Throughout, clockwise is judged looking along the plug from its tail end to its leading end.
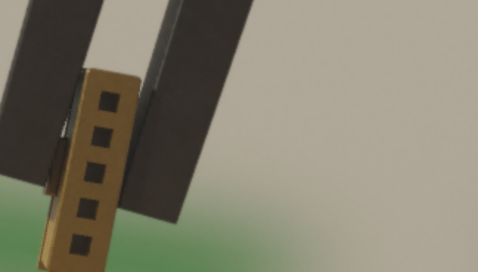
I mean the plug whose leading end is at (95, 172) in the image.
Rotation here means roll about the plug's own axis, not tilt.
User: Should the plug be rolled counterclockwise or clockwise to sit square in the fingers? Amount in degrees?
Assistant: counterclockwise, 6 degrees
